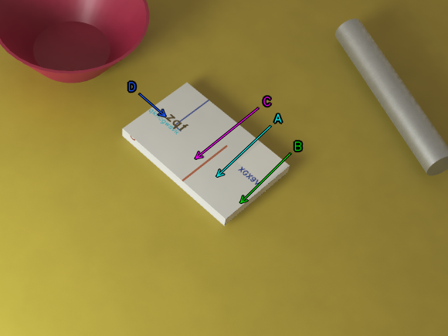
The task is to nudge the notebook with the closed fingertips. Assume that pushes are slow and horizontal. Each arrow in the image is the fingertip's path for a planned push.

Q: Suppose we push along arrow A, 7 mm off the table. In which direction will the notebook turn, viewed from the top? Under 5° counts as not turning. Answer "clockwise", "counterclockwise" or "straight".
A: clockwise
